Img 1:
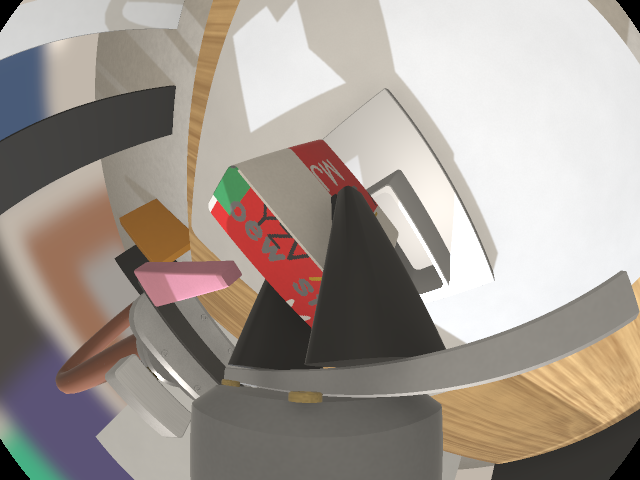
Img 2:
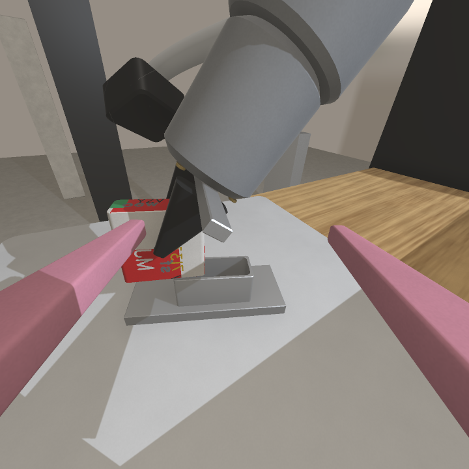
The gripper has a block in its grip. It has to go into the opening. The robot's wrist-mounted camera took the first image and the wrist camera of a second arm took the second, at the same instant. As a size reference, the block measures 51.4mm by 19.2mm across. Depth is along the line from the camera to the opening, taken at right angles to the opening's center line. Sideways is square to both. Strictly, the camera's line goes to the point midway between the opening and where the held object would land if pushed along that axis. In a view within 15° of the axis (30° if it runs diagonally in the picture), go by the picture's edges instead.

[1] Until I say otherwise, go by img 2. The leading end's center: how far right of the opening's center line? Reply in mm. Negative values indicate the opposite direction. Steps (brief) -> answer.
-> Leading end at (167, 270), opening at (213, 267)
Gap along the axis ≈ 3.9 mm
Pushed straight in, it lands at (167, 274)
Its miss has a component of 46.5 px left
Scale that way ≈ 1.41 px/mm
Offset = 46.5 / 1.41 = 33.0 mm
Answer: -33.0
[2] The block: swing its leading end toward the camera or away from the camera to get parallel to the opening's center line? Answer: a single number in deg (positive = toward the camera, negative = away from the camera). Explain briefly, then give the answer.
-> If it were straight, the block would be seen about 49° from end-on
It's seen about 52° from end-on
Its rear end leans 52 - 49 = 3° away from the camera, so its leading end points toward the camera
Answer: -3
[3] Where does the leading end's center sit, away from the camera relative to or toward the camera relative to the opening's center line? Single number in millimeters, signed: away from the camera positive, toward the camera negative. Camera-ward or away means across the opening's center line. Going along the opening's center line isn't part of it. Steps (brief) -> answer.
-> Img 2: leading end at (167, 270), opening at (213, 267)
Img 1: leading end at (345, 198), opening at (400, 250)
Let g be the gap along the axis, d the offset away from img 2's camera, and s the offset to the right in img 2
s ≈ -33.0 mm
In img 2 it looks -1.8 mm out along the axis: 0.75 g + 0.65 d + 0.09 s = -1.8
In img 1 it looks -12.7 mm out along the axis: 0.55 g - 0.66 d + 0.51 s = -12.7
Solving: g = 4.1 mm, d = -2.9 mm
Answer: -2.9
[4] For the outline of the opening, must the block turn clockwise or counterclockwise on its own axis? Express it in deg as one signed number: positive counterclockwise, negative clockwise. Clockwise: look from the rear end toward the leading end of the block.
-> -4
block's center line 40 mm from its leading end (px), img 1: (297, 246)
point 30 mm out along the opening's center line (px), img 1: (383, 295)
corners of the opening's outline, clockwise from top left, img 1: (350, 212), (387, 189), (445, 286), (408, 298)
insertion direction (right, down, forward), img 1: [0.46, -0.47, 0.75]
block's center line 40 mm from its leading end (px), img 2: (160, 218)
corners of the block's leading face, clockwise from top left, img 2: (130, 265), (203, 259), (205, 275), (124, 283)
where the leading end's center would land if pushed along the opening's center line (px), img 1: (349, 195)
